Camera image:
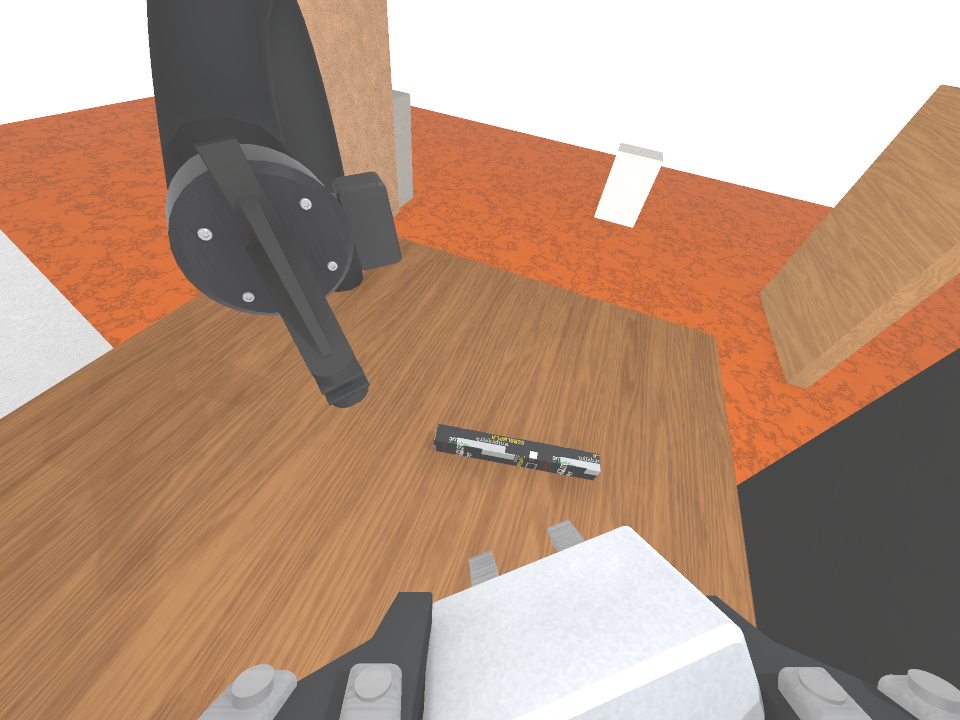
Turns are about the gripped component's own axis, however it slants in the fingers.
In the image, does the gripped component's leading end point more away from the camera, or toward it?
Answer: Away

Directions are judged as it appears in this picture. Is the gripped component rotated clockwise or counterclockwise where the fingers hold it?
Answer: Counterclockwise
